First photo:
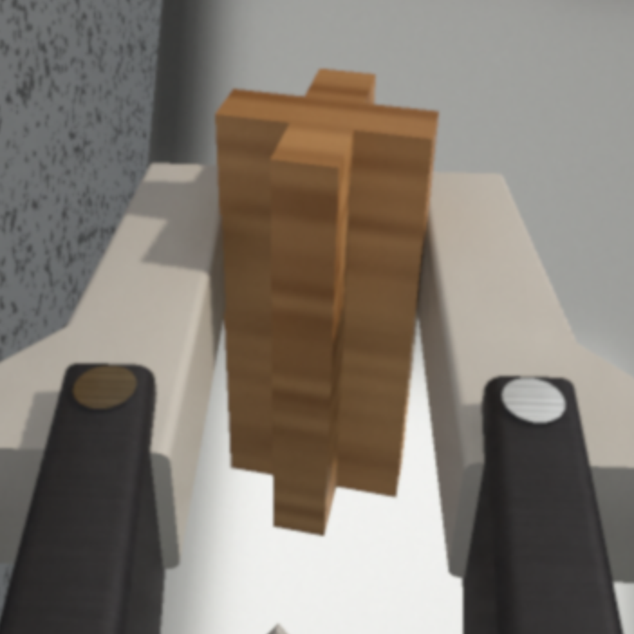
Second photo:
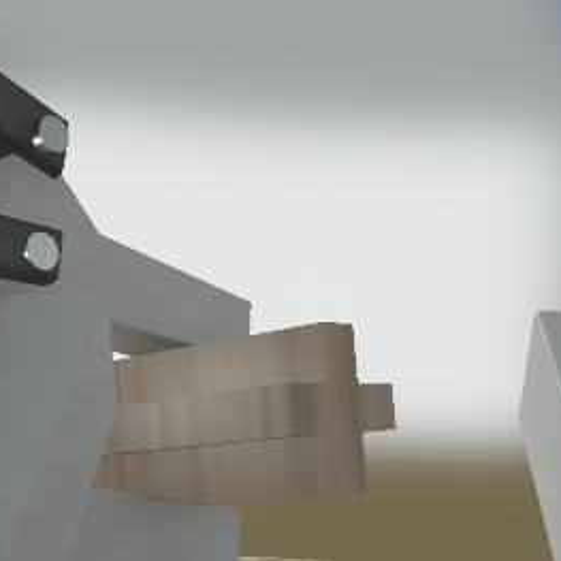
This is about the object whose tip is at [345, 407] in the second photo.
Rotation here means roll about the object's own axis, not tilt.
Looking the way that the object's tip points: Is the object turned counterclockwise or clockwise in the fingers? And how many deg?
Clockwise, 11 degrees
